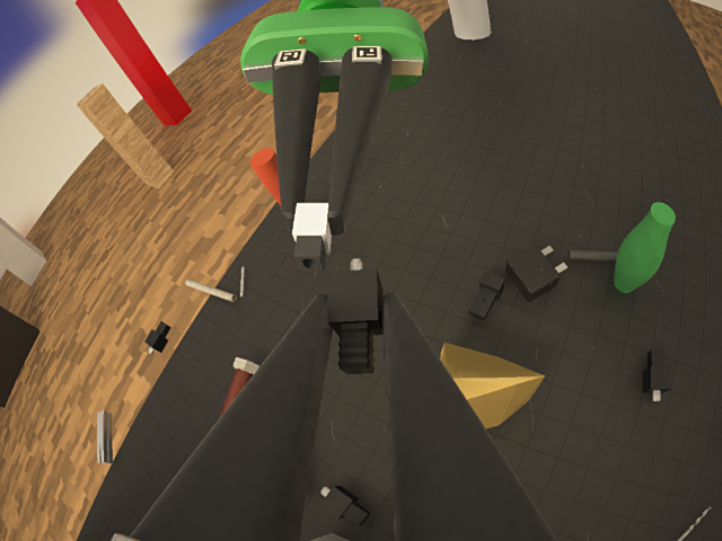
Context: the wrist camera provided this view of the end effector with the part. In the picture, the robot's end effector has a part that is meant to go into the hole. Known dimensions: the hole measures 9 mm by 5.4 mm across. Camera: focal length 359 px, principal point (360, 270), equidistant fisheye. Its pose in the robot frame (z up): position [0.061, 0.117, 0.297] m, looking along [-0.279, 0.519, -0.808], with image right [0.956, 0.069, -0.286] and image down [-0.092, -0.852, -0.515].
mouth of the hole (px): (309, 263)
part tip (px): (357, 262)
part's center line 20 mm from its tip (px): (357, 310)
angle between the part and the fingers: 43°
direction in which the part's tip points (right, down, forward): [0.00, -0.90, 0.43]
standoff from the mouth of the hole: 0.2 mm
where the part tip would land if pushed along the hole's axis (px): (357, 261)
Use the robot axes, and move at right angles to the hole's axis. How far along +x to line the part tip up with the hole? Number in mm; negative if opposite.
-19.4
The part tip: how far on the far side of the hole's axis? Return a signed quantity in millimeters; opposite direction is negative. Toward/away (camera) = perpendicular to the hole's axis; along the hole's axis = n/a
-5.2
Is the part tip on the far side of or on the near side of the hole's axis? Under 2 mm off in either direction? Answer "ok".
near side
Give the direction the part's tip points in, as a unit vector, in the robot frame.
[-0.04, 0.99, 0.12]
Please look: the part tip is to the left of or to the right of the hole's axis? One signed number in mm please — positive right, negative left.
18.9
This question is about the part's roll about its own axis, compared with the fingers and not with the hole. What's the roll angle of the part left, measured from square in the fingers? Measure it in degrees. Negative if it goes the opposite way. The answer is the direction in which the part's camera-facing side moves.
8
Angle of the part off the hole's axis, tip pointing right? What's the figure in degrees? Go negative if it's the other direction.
-2
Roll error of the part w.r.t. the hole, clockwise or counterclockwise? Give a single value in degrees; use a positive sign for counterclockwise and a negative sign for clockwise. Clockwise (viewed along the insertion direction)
8
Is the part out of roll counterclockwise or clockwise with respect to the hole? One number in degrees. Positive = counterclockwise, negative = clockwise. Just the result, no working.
8
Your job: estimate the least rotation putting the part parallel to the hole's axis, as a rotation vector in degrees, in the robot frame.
[0, 0, -2]
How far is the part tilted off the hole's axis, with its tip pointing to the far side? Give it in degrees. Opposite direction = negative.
1
